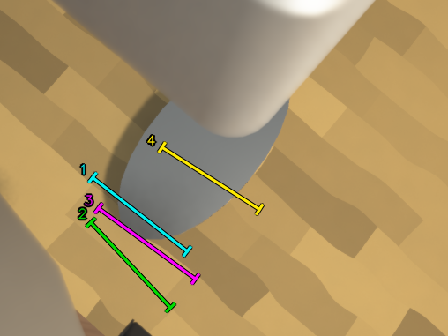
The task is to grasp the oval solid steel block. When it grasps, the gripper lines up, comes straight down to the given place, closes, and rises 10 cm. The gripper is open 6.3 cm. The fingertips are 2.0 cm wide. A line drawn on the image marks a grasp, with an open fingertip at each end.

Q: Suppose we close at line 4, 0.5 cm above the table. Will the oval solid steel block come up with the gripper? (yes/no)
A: no
